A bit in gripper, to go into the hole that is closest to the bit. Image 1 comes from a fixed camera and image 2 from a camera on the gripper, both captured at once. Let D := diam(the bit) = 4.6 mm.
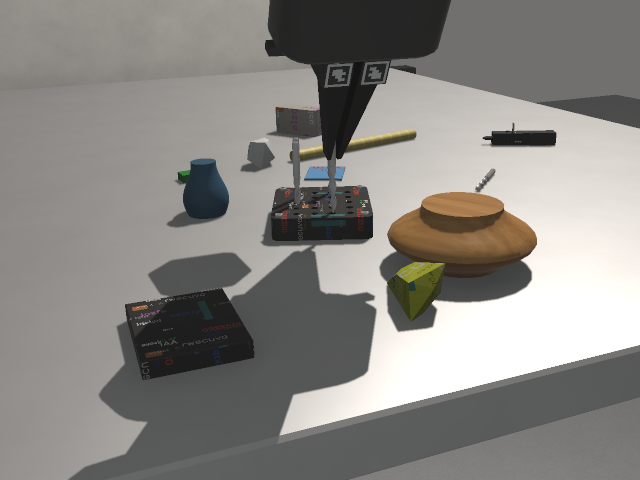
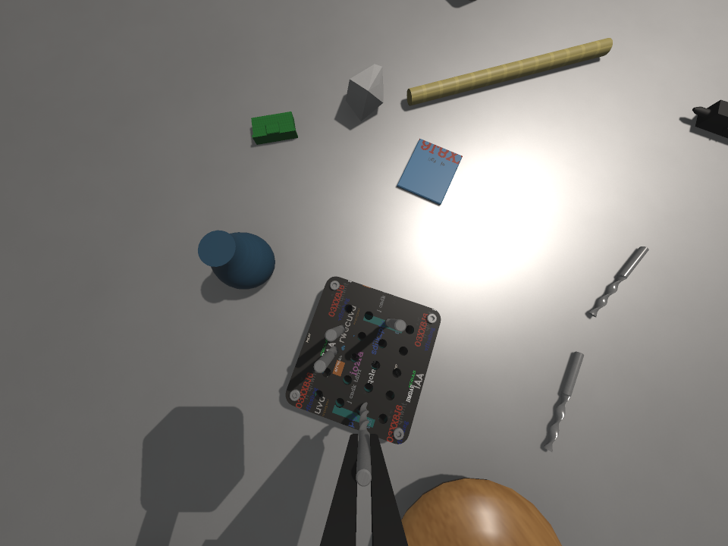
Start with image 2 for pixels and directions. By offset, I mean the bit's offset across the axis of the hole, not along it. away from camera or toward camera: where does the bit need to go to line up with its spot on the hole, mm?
away from camera, 2 mm
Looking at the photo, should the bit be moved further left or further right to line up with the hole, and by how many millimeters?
Further left, 2 mm
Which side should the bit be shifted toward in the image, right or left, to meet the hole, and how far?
Left, 2 mm
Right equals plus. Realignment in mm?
-2 mm
